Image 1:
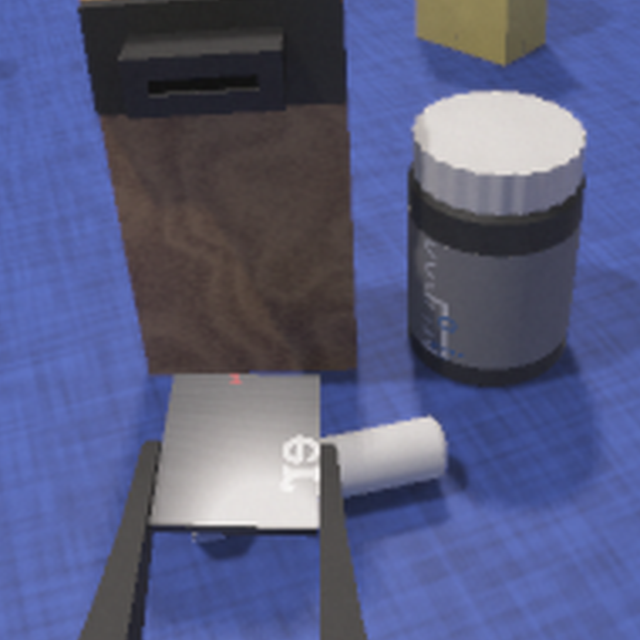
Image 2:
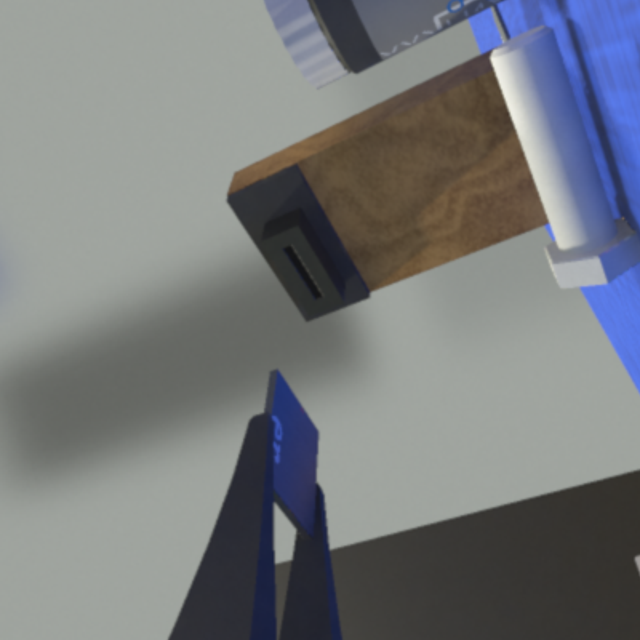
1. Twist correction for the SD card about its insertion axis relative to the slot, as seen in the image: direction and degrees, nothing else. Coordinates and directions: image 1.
counterclockwise 3°
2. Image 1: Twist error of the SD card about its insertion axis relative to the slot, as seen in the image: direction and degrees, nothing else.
clockwise 3°
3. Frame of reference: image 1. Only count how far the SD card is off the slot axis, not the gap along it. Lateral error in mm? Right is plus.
16.6 mm
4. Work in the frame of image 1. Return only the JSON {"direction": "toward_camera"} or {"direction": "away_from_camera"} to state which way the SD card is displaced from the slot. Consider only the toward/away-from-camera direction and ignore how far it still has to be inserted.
{"direction": "away_from_camera"}
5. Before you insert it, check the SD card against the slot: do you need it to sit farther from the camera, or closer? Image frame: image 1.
Closer
